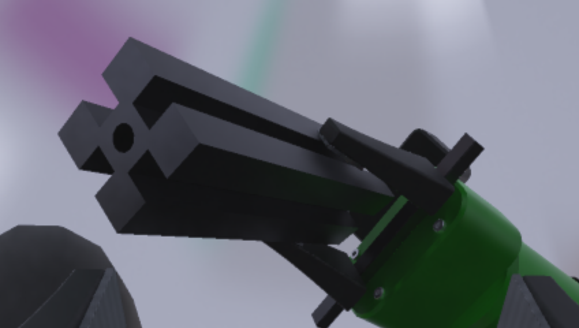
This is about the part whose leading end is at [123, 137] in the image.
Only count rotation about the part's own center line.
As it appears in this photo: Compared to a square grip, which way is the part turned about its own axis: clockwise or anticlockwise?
clockwise
